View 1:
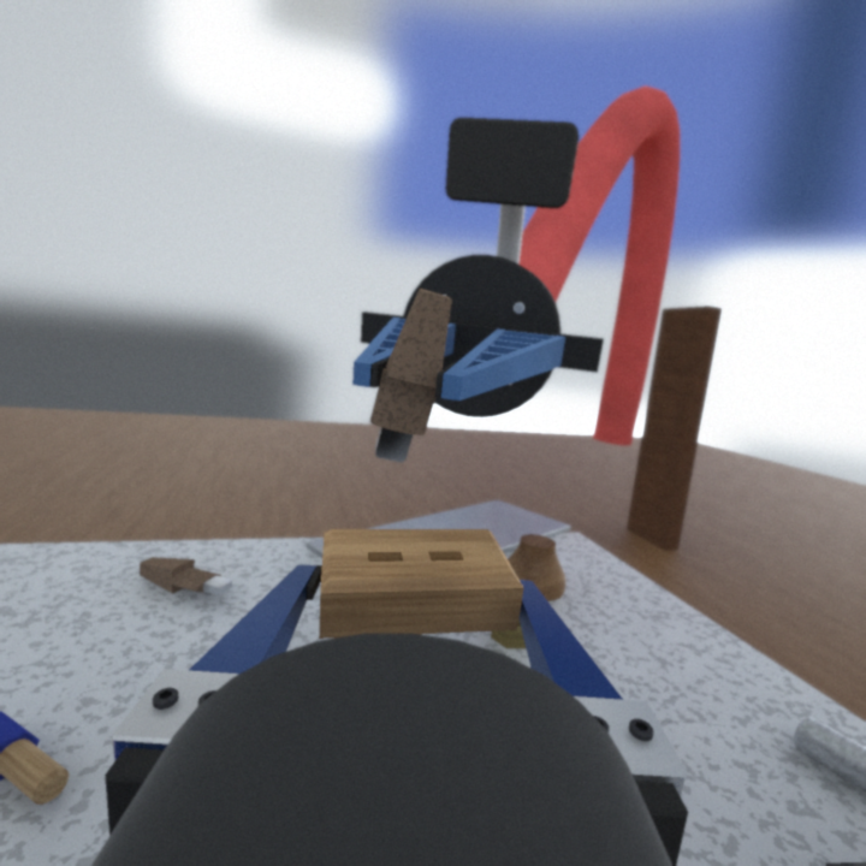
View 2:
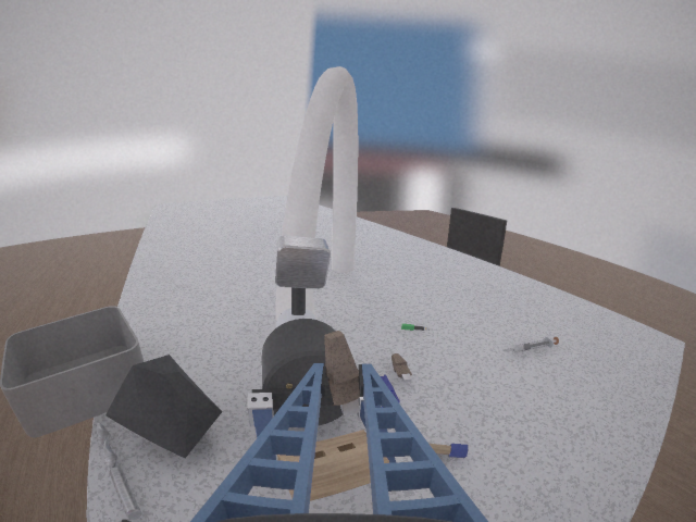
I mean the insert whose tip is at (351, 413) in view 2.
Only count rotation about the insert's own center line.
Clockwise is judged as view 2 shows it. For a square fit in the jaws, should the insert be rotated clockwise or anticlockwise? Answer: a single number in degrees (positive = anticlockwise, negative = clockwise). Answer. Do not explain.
-22

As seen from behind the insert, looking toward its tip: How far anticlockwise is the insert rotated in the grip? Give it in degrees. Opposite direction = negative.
22

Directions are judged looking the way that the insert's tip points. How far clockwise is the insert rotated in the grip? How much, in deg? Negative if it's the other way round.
-22
